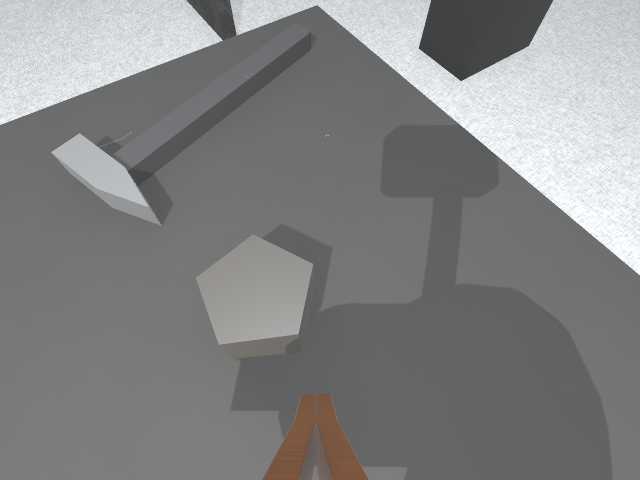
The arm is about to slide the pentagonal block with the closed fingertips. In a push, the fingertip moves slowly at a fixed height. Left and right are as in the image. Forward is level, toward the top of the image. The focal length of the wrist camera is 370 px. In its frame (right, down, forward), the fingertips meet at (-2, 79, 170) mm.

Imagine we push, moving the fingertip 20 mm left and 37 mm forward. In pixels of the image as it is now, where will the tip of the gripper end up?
(276, 333)

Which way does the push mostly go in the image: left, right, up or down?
up

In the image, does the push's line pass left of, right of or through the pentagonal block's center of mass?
Through it

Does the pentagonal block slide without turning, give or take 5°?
Yes
